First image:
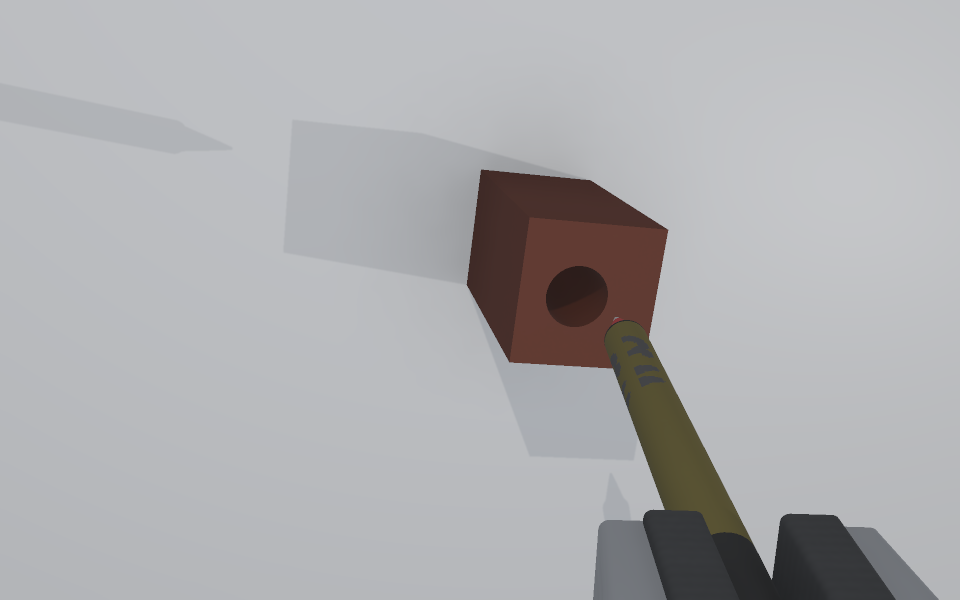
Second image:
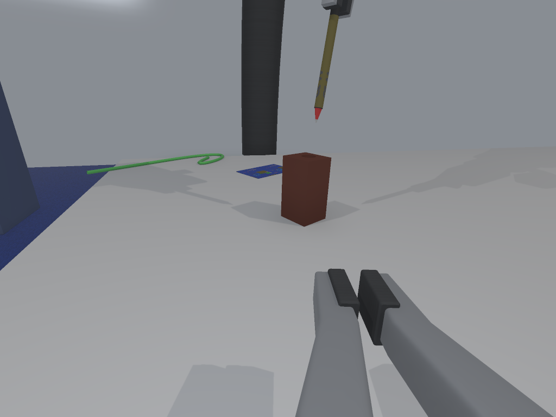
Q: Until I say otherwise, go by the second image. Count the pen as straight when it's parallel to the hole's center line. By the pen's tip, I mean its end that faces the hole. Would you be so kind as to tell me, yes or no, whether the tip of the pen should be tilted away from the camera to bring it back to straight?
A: Yes
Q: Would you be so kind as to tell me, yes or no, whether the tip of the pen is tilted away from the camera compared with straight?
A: No
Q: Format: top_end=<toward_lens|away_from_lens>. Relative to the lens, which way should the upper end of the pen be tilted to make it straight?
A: top_end=toward_lens
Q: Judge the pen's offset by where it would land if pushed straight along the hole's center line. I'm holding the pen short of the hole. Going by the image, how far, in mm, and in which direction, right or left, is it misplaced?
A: 4.5 mm, right
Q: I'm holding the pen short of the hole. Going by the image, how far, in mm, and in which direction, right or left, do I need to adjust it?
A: 4.5 mm, left
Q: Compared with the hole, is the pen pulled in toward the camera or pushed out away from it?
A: Pulled in
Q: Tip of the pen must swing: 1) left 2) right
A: 2
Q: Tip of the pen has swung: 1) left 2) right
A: 1
